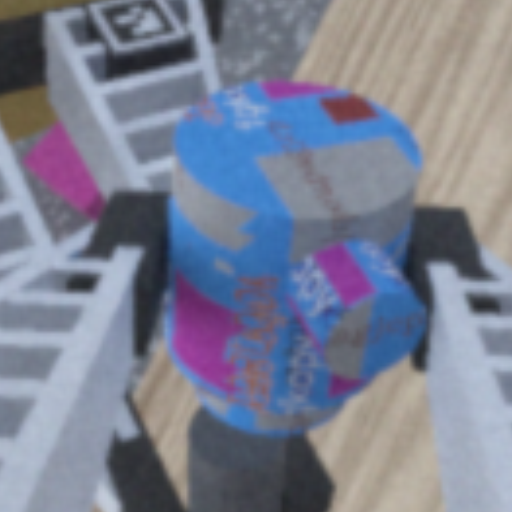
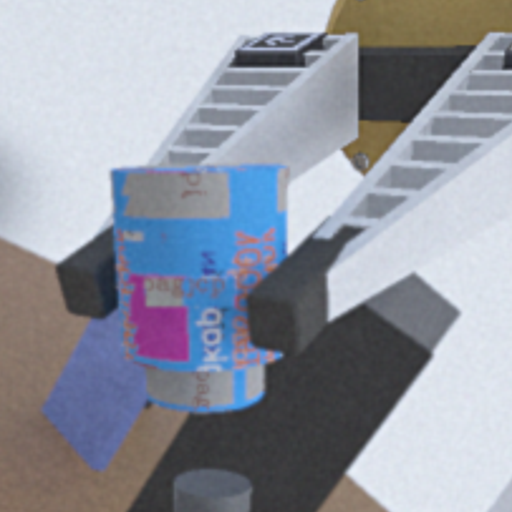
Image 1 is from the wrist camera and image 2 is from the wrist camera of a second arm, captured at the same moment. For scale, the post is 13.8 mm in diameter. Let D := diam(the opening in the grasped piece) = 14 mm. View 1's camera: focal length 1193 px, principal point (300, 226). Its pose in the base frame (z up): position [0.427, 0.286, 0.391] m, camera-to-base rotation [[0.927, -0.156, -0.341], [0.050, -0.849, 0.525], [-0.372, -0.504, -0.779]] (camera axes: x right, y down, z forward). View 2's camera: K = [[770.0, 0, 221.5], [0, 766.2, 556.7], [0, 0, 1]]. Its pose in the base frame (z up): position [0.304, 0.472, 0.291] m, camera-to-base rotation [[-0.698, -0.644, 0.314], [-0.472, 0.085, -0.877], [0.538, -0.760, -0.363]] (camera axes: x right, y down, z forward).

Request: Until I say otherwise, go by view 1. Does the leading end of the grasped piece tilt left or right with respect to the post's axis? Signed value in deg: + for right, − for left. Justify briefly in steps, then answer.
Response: Leading end at (272, 377)
30 mm back along its center line: (293, 189)
If it were straight, that would be at (283, 199)
The difference has a component of 9.6 px right
At about 8.78 px/mm, that's 9.6 / 8.78 = 1.1 mm
Its tail end leans asin(1.1 / 30) = 2° that way, so its leading end points left
Answer: -2
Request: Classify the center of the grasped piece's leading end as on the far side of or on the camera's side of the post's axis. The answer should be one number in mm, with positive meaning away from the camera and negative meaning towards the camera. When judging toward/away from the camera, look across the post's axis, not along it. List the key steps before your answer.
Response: View 1: leading end at (272, 377), post at (237, 430)
View 2: leading end at (205, 394), post at (212, 483)
Let g be the gap along the axis, d the offset away from view 1's camera, and s the offset to the right in view 1
s ≈ 4.2 mm
In view 1 it looks 6.8 mm out along the axis: 0.63 g + 0.77 d - 0.02 s = 6.8
In view 2 it looks 15.7 mm out along the axis: 0.93 g - 0.32 d + 0.18 s = 15.7
Solving: g = 14.9 mm, d = -3.3 mm
Answer: -3.3
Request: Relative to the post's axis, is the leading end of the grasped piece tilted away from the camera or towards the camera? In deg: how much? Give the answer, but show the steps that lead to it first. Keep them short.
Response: Leading end at (272, 377)
30 mm back along its center line: (293, 189)
If it were straight, that would be at (283, 199)
The difference has a component of 10.7 px away from the camera
At about 5.57 px/mm, that's 10.7 / 5.57 = 1.9 mm
Its tail end leans asin(1.9 / 30) = 4° that way, so its leading end points towards the camera
Answer: towards, 4 degrees
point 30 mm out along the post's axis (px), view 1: (243, 273)
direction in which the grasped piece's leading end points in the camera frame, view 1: [-0.10, 0.79, 0.60]
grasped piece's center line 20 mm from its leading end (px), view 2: (202, 276)
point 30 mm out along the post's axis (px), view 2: (220, 312)
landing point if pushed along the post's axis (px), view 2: (202, 472)
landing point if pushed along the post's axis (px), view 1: (267, 450)
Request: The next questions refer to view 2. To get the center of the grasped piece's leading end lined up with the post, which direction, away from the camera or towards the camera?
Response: towards
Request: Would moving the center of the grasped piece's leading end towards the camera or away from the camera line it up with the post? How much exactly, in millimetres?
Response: towards, 5.0 mm
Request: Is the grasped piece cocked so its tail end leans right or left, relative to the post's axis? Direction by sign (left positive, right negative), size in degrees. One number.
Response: 4
